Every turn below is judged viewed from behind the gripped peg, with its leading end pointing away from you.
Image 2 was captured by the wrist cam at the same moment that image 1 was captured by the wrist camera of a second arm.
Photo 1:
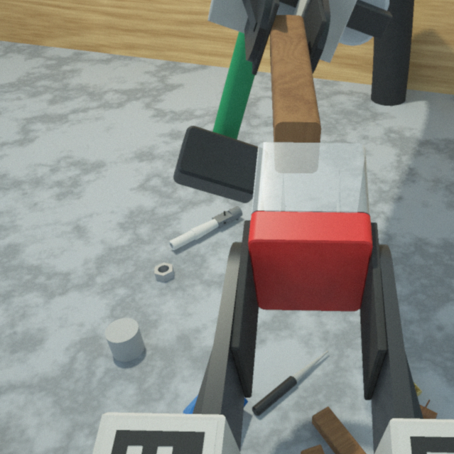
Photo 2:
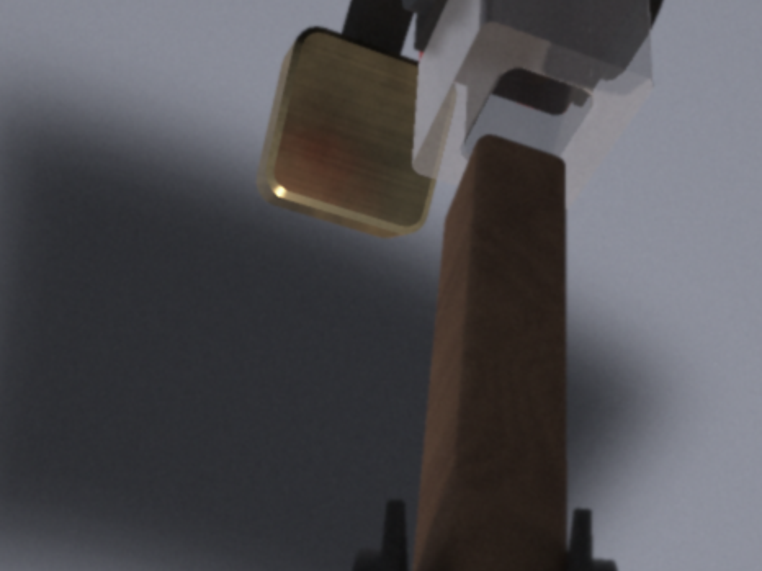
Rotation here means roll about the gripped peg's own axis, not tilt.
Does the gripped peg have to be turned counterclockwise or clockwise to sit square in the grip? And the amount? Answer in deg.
Counterclockwise, 18 degrees
